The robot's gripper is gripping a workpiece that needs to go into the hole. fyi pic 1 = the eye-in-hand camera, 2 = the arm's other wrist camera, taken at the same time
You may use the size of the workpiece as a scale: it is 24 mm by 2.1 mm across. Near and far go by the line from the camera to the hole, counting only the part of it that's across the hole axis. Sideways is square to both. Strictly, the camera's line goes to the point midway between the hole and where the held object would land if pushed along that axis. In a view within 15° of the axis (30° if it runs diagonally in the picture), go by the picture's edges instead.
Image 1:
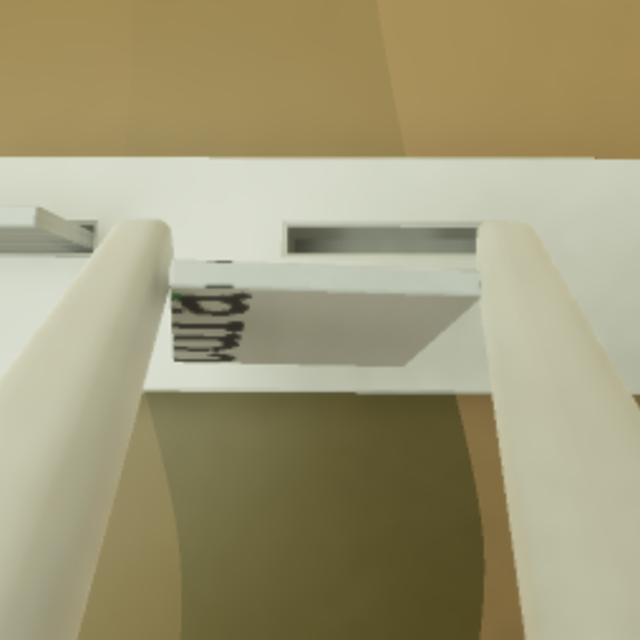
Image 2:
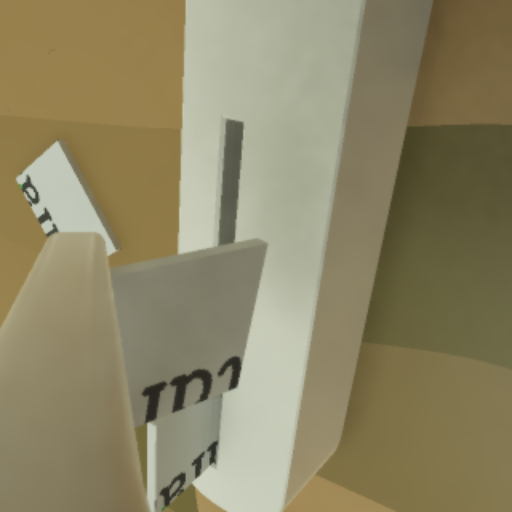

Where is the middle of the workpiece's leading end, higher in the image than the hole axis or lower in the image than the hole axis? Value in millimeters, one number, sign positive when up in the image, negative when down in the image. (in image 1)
-13.7
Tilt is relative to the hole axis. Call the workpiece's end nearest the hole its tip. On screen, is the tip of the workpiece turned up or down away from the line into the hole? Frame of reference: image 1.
down
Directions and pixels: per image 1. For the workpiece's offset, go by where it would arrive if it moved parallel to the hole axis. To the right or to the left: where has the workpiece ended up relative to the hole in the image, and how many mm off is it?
To the left, 11.0 mm
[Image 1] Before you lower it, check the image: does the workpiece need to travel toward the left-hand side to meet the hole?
No
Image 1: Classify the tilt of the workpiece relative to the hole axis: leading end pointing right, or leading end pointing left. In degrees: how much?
10° left
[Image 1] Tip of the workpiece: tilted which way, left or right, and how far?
10° to the left
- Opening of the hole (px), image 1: x=391, y=240
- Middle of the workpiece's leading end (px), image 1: x=290, y=354
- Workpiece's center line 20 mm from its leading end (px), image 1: x=311, y=312
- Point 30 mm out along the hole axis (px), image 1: x=397, y=200
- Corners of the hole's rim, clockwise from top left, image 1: x=287, y=225, x=496, y=226, x=496, y=254, x=286, y=253
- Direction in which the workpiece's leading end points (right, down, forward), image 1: [-0.15, 0.36, 0.92]
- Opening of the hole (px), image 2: x=227, y=196
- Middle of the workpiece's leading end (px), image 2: x=247, y=315
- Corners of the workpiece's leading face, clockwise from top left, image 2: x=257, y=237, x=269, y=242, x=238, y=387, x=228, y=380
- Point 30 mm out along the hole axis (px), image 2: x=102, y=263
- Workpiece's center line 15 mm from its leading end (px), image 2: x=173, y=338
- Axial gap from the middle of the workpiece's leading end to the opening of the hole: 13.6 mm
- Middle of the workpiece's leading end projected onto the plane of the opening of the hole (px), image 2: x=294, y=280
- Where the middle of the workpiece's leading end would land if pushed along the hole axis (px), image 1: x=299, y=356
